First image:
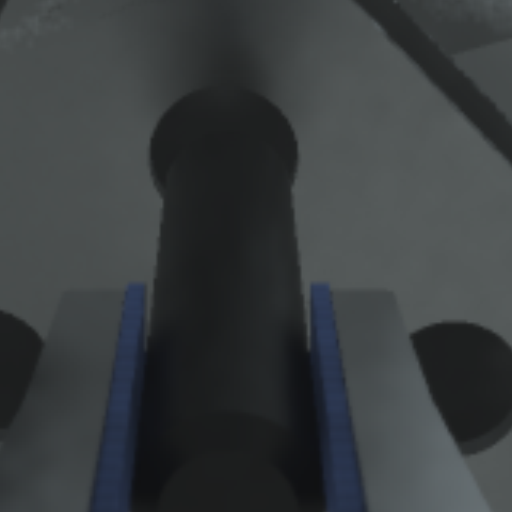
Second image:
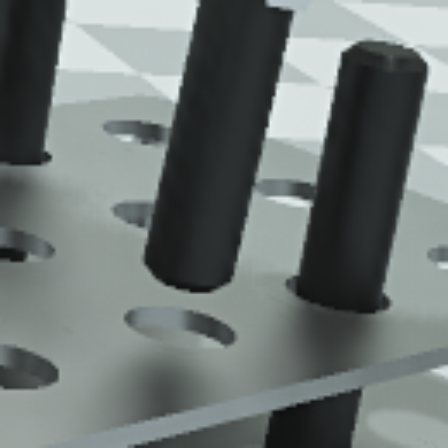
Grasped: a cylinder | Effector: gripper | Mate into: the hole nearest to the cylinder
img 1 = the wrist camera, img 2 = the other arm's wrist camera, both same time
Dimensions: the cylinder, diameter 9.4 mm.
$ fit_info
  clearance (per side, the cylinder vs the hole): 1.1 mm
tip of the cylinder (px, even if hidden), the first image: [228, 186]
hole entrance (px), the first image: [223, 157]
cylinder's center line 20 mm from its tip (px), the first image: [228, 282]
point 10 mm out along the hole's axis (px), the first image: [222, 203]
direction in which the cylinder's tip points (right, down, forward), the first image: [0.00, -0.15, 0.99]
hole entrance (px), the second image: [180, 326]
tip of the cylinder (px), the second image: [185, 280]
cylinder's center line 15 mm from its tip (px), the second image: [215, 144]
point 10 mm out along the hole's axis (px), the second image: [196, 237]
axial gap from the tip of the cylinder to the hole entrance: 5 mm
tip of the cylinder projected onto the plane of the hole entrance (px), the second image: [176, 327]
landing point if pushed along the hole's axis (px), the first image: [228, 163]
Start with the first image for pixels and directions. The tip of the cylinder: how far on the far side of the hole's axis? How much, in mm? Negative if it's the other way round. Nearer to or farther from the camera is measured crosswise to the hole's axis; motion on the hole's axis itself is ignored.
0
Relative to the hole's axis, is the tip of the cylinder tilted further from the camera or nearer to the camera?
further
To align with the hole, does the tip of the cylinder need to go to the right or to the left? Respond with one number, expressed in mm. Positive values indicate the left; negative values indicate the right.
0
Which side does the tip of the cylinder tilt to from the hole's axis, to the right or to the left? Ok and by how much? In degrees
0°
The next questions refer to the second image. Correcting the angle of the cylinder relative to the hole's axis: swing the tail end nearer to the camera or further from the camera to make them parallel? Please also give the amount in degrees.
0°
